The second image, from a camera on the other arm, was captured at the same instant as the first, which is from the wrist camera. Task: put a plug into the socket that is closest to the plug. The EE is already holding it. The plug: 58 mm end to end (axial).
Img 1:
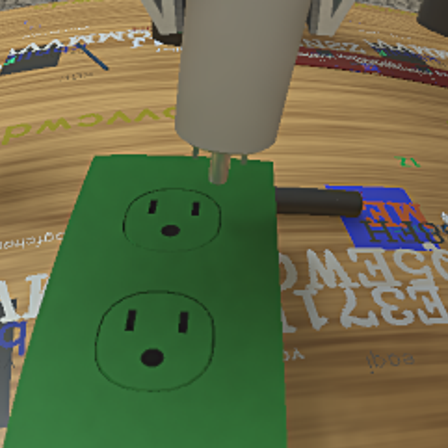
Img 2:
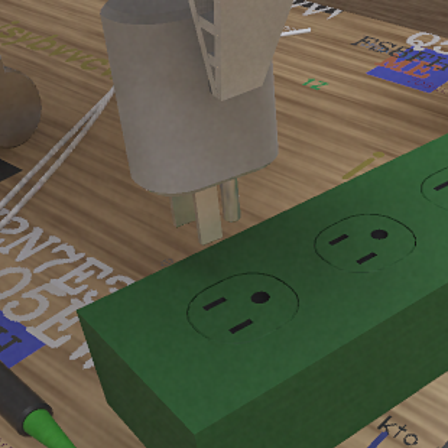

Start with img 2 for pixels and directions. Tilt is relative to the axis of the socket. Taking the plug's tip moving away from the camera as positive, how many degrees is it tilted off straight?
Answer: -5.0°

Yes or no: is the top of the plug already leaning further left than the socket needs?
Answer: no

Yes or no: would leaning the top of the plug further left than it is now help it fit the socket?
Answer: yes

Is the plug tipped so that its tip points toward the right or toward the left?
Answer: Its tip points toward the left.

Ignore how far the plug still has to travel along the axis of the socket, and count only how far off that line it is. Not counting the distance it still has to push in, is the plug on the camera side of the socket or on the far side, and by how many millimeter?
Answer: On the far side, 11.5 mm.

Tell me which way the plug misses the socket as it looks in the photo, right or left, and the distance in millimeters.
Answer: Left, 4.4 millimeters

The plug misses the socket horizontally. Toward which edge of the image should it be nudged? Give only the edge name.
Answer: right

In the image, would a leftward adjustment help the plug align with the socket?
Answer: No
